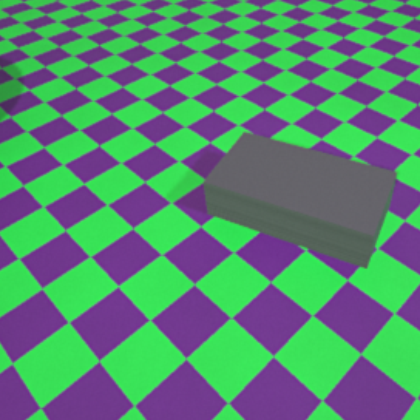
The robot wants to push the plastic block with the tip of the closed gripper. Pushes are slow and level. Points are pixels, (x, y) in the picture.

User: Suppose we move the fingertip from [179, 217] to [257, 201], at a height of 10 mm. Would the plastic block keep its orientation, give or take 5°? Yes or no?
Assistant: No
